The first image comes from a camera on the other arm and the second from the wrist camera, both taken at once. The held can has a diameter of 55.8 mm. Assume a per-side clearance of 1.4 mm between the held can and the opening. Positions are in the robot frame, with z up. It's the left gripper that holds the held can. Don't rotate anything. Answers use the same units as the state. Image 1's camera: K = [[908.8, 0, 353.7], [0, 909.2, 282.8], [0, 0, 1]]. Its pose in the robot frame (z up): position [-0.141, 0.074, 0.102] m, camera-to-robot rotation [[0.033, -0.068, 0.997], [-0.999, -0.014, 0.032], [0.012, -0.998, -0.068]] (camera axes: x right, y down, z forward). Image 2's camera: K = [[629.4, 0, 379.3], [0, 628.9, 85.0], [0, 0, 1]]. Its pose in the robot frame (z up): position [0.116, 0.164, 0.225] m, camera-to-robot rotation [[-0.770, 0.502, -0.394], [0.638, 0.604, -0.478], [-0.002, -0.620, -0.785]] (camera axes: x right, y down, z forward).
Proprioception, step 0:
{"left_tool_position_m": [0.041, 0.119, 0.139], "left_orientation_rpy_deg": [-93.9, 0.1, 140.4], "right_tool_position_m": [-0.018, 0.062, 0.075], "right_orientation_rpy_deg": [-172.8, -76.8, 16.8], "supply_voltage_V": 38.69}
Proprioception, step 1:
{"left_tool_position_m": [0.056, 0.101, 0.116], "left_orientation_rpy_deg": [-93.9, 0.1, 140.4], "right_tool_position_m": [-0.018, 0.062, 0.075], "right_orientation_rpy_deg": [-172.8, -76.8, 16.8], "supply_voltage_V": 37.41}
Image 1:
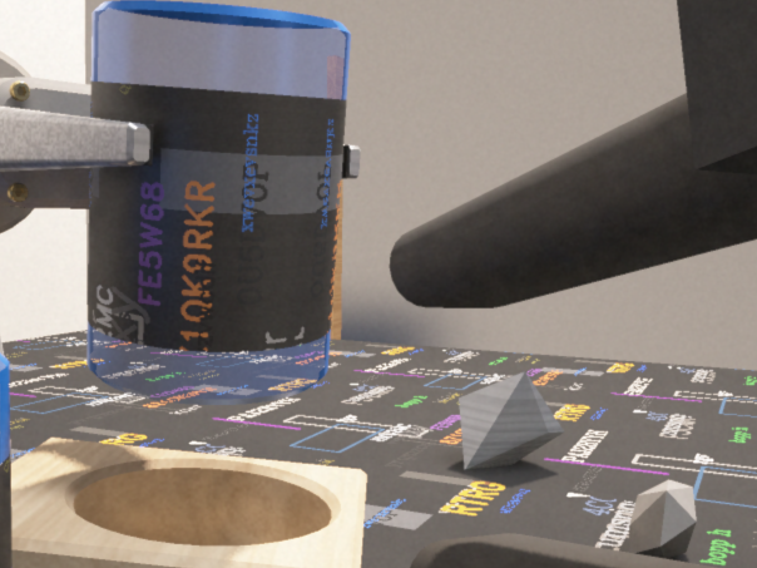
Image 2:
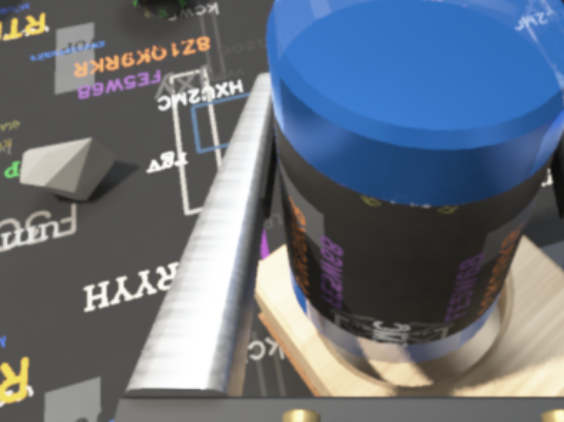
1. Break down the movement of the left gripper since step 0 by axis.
[0.015, -0.018, -0.023]
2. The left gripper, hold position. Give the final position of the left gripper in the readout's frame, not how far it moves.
[0.056, 0.101, 0.116]
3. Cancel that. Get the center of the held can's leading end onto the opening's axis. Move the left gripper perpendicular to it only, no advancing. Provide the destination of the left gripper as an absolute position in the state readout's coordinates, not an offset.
[0.049, 0.098, 0.116]
